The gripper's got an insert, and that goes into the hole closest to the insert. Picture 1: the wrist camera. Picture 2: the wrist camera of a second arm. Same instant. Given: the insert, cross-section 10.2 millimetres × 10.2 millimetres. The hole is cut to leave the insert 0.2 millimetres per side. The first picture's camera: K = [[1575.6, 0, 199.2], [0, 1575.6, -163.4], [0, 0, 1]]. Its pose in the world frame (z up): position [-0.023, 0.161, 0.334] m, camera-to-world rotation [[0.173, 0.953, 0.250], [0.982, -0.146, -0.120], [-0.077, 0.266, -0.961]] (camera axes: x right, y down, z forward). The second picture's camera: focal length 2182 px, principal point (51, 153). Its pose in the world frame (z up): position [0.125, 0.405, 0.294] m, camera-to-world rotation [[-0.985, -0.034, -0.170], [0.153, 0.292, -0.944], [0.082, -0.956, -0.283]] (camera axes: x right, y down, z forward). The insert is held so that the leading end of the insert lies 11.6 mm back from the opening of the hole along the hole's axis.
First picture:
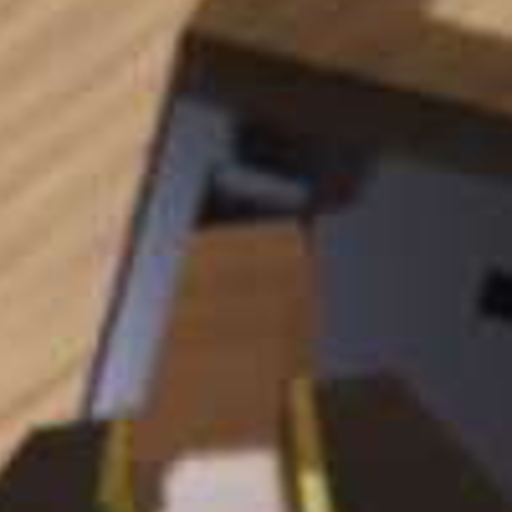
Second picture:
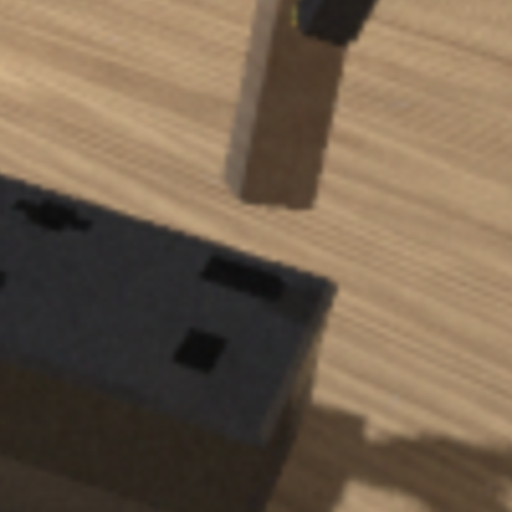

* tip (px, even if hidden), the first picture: (252, 277)
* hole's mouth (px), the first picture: (251, 229)
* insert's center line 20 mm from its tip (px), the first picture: (231, 399)
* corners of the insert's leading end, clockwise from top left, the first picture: (191, 233), (296, 222), (313, 321), (208, 332)
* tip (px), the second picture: (266, 196)
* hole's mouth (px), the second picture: (243, 277)
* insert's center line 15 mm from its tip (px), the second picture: (289, 85)
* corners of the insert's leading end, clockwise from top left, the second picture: (223, 182), (291, 190), (310, 211), (240, 203)
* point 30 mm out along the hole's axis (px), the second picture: (304, 63)
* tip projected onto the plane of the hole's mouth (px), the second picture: (243, 277)
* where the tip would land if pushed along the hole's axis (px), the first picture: (252, 229)

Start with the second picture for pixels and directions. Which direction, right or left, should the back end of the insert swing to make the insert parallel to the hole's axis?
right

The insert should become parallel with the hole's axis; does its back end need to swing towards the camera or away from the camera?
towards

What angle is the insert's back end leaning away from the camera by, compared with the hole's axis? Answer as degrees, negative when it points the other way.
+3

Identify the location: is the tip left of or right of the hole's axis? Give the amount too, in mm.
0.0 mm

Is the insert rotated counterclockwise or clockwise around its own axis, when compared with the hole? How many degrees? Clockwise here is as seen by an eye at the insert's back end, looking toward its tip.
24° counterclockwise

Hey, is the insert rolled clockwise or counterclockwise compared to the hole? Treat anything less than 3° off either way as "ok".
counterclockwise

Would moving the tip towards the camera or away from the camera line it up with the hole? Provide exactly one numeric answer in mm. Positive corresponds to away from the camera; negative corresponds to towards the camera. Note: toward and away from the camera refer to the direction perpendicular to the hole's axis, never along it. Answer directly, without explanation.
+0.1
